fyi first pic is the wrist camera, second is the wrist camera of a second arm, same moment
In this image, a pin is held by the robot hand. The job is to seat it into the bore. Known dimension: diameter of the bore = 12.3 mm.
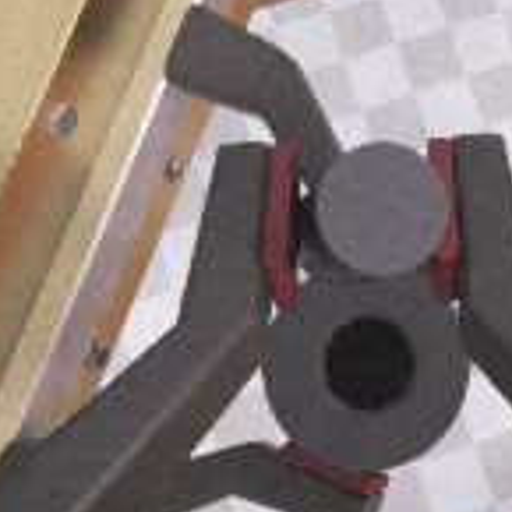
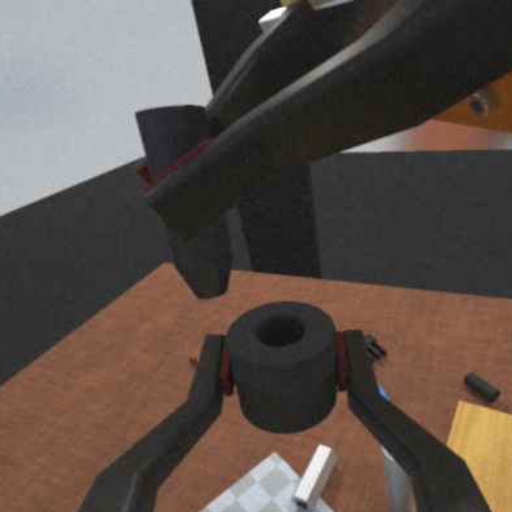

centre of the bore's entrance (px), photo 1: (366, 363)
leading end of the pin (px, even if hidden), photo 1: (332, 238)
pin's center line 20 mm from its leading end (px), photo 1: (358, 223)
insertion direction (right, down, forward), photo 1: [-0.03, 0.22, 0.97]
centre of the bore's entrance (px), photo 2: (280, 329)
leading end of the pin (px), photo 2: (212, 293)
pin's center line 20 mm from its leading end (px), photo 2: (189, 196)
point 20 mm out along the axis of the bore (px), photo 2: (272, 258)
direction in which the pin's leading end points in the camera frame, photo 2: [0.12, 0.92, 0.38]
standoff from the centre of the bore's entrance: 16.7 mm
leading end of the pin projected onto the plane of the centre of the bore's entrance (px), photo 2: (225, 354)
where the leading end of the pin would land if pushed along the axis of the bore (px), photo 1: (341, 250)
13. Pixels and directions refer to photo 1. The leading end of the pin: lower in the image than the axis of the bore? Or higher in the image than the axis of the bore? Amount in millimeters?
14.9 mm higher
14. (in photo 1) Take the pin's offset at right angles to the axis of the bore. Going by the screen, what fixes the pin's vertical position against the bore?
Bring it lower
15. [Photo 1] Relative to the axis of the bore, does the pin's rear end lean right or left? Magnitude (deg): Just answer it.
12° right
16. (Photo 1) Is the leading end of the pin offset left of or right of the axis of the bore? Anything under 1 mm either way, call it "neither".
left
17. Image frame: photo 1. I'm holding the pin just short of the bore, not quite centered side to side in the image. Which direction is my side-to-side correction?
Rightward.
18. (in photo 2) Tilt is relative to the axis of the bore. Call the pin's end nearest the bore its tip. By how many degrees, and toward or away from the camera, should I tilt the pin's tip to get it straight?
12 degrees, away from the camera.
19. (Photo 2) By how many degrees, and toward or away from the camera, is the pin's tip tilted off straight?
12 degrees, toward the camera.
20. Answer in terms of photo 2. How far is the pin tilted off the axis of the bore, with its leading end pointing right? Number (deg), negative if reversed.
1
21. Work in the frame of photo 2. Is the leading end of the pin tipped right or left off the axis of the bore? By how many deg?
1° right
